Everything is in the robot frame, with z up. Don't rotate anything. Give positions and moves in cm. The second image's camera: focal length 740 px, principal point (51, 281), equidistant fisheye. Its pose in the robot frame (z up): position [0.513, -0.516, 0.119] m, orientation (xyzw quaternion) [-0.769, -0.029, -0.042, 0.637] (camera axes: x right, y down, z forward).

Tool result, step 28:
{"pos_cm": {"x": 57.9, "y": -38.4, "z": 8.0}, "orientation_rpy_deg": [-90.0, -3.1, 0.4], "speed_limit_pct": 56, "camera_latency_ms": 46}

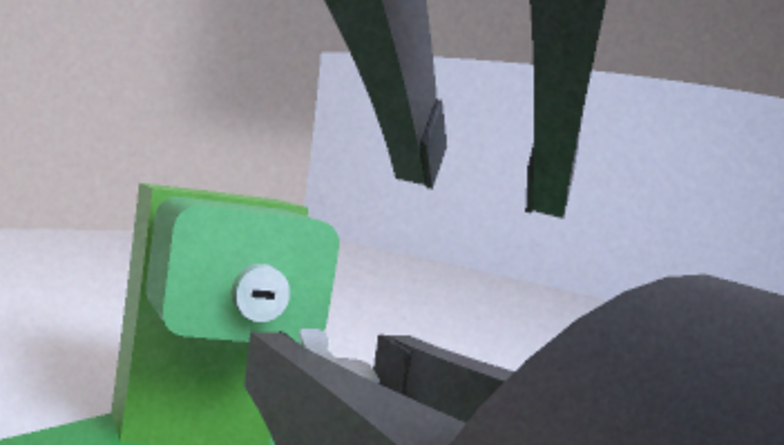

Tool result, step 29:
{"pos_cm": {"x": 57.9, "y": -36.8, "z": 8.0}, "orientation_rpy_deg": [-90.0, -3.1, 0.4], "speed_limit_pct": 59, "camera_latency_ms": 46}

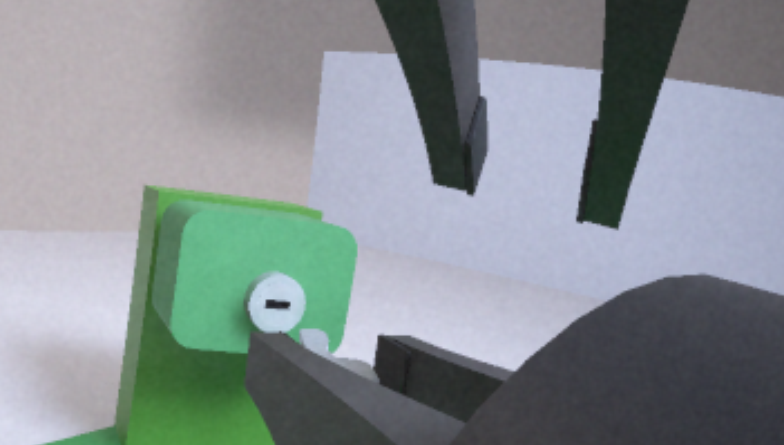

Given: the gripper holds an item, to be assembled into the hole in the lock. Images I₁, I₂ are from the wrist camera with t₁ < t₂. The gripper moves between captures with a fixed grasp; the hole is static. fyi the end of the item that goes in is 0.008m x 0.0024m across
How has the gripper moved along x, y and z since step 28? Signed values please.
{"x": 0.0, "y": 1.6, "z": 0.0}

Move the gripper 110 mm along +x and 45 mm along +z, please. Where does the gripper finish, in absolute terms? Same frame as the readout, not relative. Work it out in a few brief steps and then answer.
Now at {"x": 57.9, "y": -36.8, "z": 8.0}
Move by {"x": 11.0, "y": 0.0, "z": 4.5}
x: 57.9 + 11.0 = 68.9
y: -36.8 + 0.0 = -36.8
z: 8.0 + 4.5 = 12.5
So: {"x": 68.9, "y": -36.8, "z": 12.5}

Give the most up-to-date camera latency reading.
46 ms
